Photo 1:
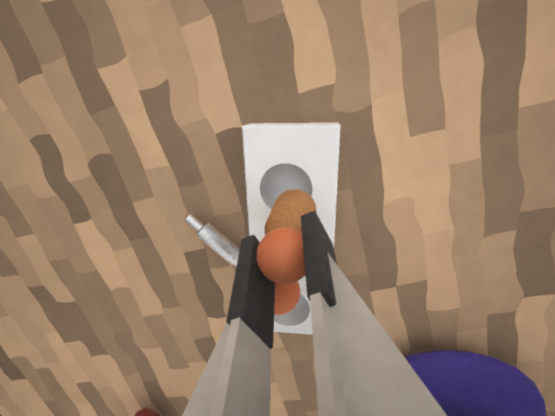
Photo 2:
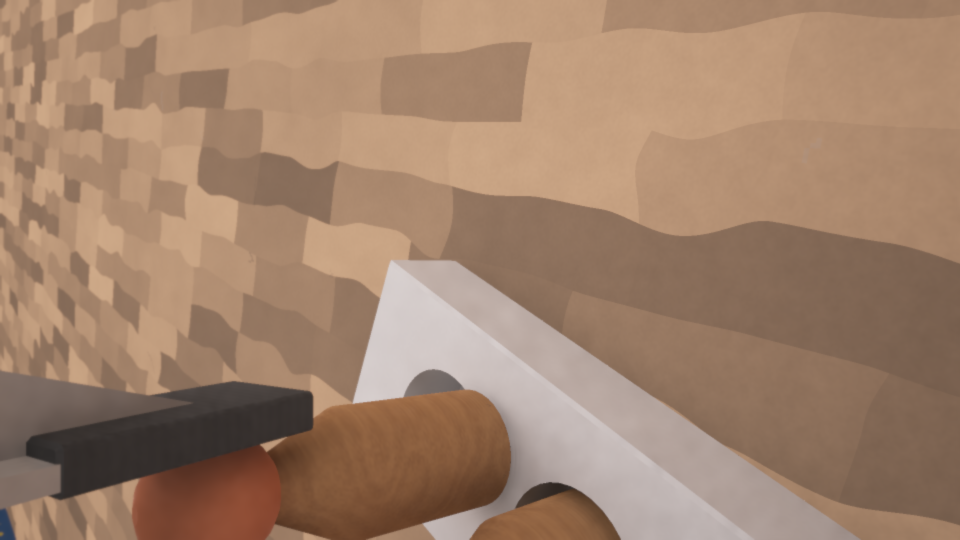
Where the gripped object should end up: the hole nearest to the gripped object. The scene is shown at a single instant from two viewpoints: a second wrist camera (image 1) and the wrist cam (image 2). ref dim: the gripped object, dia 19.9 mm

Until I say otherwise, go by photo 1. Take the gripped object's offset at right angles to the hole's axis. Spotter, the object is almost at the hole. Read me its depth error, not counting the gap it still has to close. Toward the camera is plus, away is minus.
-7.8 mm
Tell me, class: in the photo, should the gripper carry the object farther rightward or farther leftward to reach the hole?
It should carry it farther leftward.
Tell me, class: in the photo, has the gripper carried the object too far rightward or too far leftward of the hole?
It has carried it too far rightward.
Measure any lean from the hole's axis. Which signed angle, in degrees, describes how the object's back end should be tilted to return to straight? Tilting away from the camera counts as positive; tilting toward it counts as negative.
+2°
